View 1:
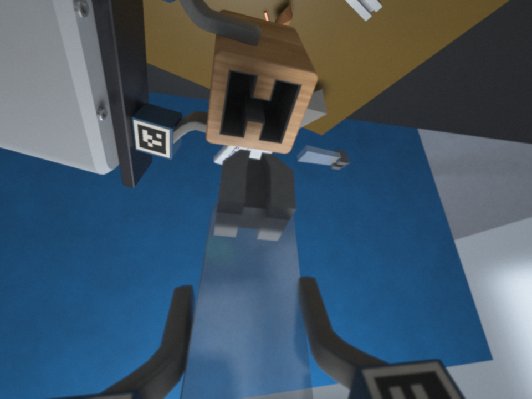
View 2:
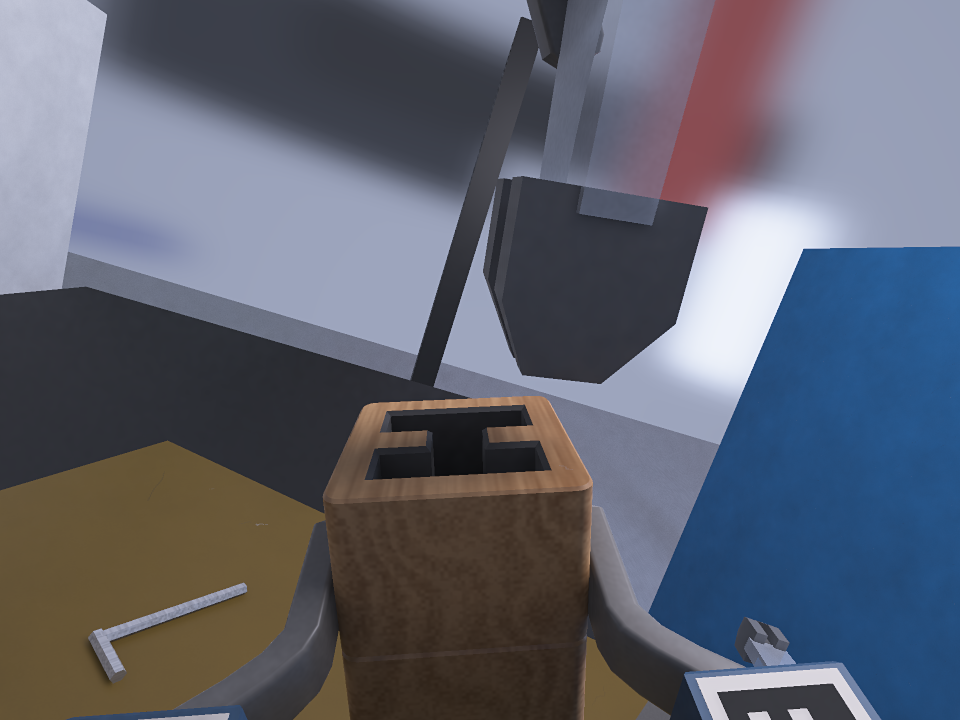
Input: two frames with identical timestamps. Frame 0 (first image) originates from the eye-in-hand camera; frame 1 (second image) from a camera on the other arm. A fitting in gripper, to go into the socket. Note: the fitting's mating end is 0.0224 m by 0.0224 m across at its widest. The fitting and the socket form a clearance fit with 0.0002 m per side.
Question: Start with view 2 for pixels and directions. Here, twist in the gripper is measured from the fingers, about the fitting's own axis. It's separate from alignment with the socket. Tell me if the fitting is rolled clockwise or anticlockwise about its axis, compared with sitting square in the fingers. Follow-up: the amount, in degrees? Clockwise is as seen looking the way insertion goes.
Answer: 9° clockwise

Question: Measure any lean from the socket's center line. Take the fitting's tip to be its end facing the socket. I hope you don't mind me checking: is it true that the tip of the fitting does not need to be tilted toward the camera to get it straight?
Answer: No

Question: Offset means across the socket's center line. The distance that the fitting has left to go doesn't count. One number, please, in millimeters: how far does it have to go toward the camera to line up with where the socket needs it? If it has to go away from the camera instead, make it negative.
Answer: +2.3 mm

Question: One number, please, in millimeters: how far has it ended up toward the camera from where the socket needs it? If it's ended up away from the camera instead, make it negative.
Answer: -2.3 mm

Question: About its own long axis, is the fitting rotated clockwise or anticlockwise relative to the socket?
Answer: Anticlockwise
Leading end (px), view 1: (253, 161)
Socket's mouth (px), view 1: (258, 110)
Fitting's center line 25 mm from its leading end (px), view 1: (251, 222)
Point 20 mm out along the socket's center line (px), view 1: (262, 145)
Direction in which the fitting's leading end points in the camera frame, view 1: [0.00, -0.84, 0.55]
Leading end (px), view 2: (552, 366)
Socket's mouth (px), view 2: (457, 436)
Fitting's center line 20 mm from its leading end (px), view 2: (580, 230)
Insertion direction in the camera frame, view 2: [0.03, 0.96, 0.27]
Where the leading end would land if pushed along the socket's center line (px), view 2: (551, 429)
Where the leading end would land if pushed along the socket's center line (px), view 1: (252, 144)
